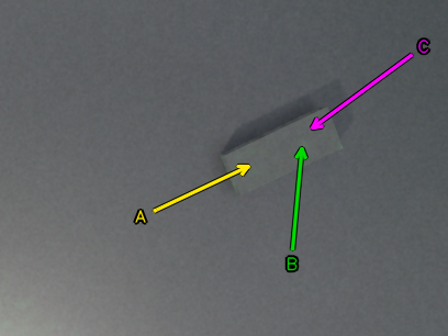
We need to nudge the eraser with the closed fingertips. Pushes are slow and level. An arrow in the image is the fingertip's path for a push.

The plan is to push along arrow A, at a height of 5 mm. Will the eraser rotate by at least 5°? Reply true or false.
false
